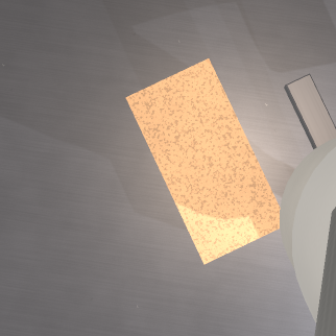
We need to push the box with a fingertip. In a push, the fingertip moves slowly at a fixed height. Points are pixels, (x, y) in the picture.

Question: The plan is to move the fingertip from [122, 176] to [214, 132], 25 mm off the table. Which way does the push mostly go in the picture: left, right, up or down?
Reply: right

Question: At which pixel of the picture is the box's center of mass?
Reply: [211, 160]

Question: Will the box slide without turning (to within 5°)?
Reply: No.
